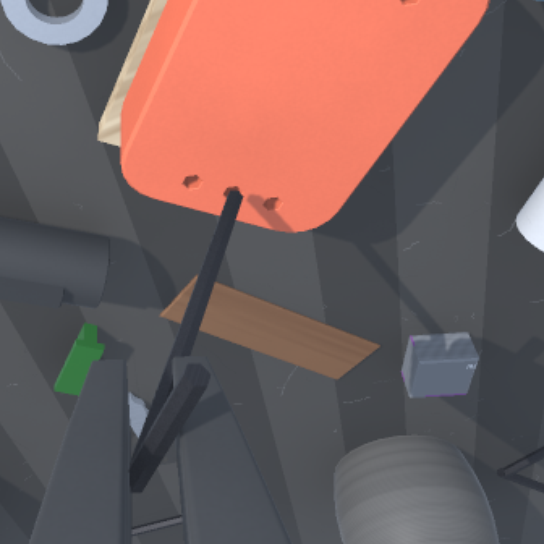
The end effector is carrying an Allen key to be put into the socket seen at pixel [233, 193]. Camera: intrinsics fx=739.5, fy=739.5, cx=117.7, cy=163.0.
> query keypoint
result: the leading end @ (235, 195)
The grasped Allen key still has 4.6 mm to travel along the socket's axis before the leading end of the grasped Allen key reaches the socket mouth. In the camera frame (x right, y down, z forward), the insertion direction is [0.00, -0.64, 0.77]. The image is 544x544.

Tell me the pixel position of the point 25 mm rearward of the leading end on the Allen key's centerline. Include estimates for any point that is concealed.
(208, 272)
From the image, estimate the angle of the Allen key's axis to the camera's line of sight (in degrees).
36
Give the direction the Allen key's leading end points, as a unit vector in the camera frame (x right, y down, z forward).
[0.32, -0.52, 0.79]
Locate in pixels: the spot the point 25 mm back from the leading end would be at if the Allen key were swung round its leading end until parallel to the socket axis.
(251, 288)
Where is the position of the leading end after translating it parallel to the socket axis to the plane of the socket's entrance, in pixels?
(233, 181)
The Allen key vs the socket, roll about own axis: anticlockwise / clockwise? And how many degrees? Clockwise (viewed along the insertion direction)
Unclear from this view: somewhere between 18° clockwise and 14° anticlockwise. A closer look or another angle would help.
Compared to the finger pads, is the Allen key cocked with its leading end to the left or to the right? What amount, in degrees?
19° right
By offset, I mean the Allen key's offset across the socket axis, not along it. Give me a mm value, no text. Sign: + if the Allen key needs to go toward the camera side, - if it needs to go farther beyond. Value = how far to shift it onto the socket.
-3.6
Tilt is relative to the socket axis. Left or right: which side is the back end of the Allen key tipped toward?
Left
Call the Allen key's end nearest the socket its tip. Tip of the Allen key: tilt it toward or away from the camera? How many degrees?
Toward, 11°
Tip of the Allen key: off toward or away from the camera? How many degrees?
Away, 11°
